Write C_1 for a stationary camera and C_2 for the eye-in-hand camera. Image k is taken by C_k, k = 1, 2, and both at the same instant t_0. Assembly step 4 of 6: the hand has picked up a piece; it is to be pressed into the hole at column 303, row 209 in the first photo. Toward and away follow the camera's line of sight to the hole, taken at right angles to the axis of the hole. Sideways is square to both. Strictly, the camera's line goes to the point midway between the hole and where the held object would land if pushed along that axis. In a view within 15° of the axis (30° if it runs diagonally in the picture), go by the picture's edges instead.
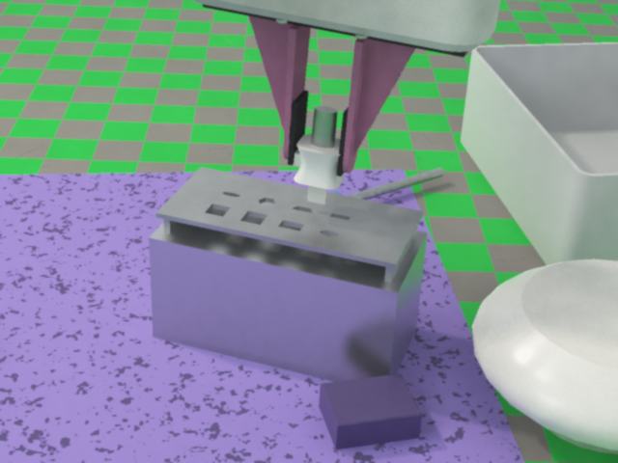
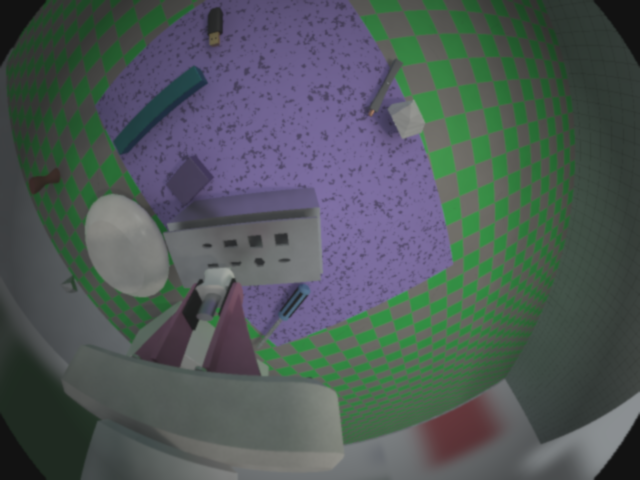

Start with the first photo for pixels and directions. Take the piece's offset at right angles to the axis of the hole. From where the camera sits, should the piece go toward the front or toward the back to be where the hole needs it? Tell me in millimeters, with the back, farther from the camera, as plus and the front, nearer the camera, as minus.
+2 mm

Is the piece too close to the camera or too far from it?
Too close

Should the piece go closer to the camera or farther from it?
Farther

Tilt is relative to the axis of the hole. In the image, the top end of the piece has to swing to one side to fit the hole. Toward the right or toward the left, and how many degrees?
Toward the left, 2°

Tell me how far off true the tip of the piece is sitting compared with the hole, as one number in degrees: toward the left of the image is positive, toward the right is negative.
2°

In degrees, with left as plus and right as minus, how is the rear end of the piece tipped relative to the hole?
-2°

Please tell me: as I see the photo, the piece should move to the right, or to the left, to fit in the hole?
To the left

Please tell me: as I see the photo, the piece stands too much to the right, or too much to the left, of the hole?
Too much to the right
